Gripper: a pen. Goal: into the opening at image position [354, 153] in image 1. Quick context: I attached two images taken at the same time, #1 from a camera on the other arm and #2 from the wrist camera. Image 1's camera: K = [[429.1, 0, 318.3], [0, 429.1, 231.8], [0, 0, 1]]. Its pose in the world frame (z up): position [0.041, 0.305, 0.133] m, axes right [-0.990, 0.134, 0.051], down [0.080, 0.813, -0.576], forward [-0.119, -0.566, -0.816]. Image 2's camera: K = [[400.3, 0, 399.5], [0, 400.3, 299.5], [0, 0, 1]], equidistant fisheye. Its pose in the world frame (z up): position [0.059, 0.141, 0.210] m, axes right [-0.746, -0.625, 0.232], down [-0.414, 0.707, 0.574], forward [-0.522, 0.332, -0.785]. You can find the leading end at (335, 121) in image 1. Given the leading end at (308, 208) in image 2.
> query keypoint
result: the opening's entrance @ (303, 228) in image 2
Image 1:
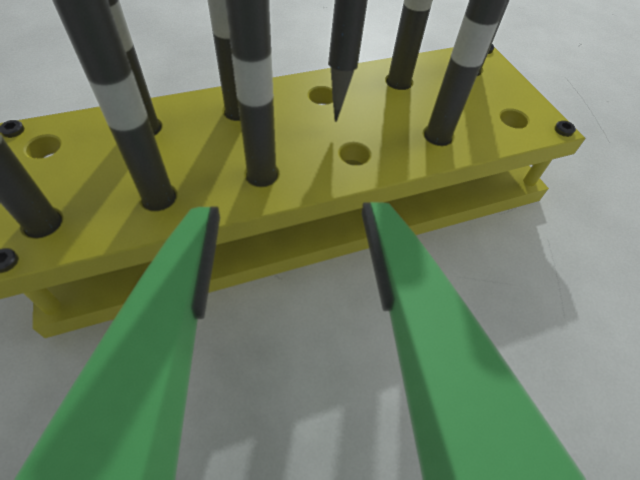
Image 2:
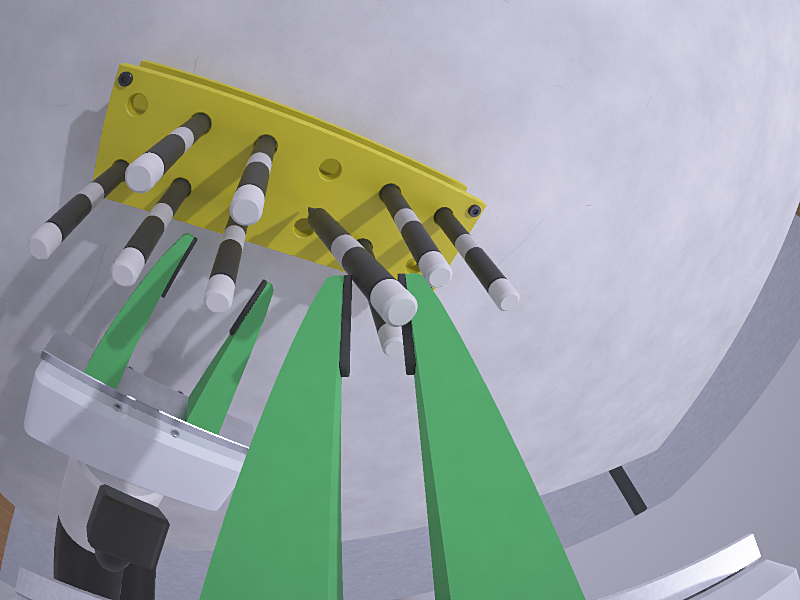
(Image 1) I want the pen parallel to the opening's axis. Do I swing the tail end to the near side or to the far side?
Near side
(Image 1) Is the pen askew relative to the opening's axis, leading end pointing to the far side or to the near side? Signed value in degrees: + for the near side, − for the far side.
13
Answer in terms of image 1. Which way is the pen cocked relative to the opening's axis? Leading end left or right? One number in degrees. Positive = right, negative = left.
-1
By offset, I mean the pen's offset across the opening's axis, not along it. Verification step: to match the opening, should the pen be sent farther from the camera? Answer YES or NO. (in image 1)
NO
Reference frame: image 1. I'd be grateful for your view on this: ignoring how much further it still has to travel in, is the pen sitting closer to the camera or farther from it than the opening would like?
farther
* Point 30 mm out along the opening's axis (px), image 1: (368, 72)
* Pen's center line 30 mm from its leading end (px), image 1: (348, 24)
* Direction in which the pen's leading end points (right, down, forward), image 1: [-0.09, 0.74, 0.67]
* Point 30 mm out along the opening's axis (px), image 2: (305, 259)
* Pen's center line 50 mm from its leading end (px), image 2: (339, 242)
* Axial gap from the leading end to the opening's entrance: 4.1 mm
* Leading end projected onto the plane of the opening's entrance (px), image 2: (308, 204)
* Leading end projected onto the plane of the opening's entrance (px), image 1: (334, 130)
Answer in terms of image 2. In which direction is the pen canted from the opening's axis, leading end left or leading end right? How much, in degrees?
Left, 11°
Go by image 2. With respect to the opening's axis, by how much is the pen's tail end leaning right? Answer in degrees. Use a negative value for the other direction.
11
